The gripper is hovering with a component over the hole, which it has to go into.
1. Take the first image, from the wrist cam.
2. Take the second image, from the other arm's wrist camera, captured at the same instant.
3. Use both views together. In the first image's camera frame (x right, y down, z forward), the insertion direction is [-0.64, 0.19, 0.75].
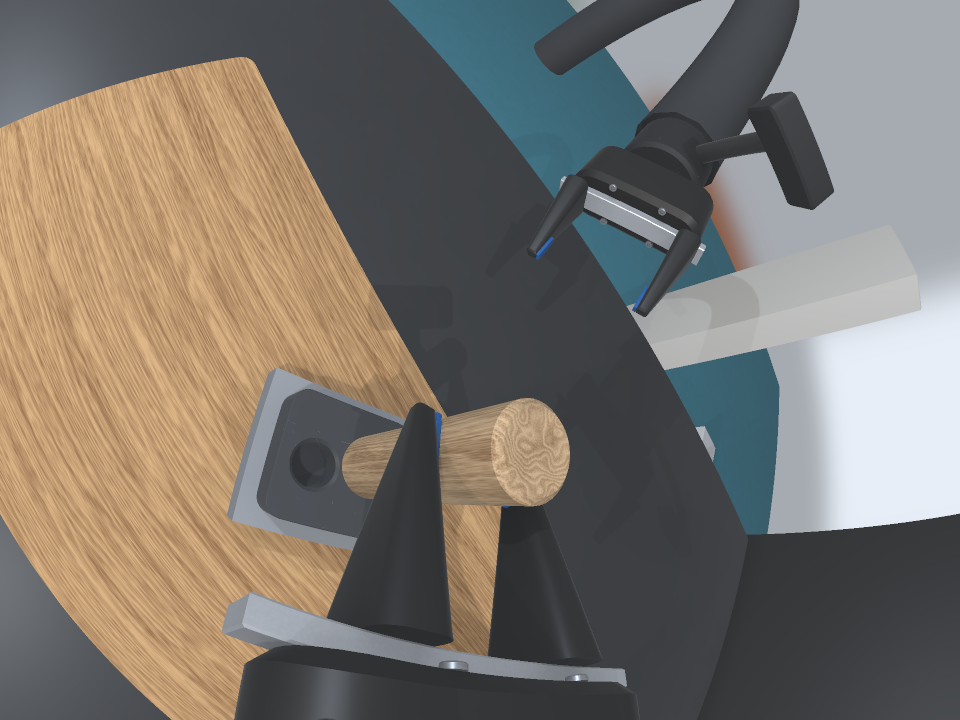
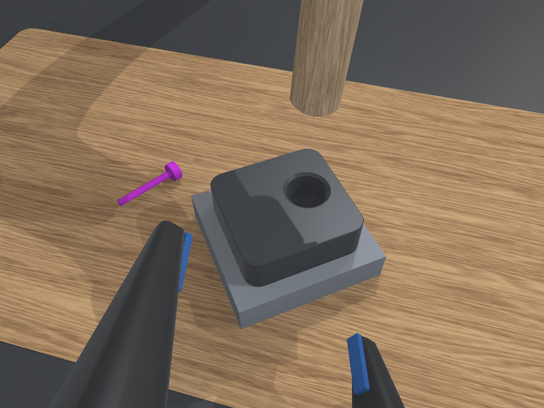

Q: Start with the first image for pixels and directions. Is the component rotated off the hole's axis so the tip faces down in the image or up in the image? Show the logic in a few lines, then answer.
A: Tip at (369, 467)
50 mm back along its center line: (431, 462)
If it were straight, that would be at (437, 469)
The difference has a component of 6.6 px up in the image
At about 3.05 px/mm, that's 6.6 / 3.05 = 2.2 mm
Its tail end leans asin(2.2 / 50) = 3° that way, so its tip points down in the image
Final answer: down
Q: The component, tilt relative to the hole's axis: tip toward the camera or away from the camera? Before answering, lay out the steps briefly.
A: If it were straight, the component would be seen about 26° from end-on
It's seen about 24° from end-on
Its tail end leans 26 - 24 = 2° toward the camera, so its tip points away from the camera
Final answer: away
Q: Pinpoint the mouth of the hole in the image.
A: (315, 464)
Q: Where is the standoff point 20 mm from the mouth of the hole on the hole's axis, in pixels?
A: (327, 465)
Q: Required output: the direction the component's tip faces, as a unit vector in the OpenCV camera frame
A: [-0.60, 0.24, 0.76]
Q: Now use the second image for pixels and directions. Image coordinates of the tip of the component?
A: (314, 102)
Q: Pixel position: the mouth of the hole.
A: (306, 189)
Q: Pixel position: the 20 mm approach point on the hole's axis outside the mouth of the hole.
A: (308, 168)
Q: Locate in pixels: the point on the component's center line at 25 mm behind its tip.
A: (321, 61)
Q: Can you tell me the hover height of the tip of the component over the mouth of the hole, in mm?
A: 70.1 mm
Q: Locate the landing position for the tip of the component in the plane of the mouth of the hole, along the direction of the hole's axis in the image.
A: (307, 189)
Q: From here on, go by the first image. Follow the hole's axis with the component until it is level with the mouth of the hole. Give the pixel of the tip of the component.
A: (314, 464)
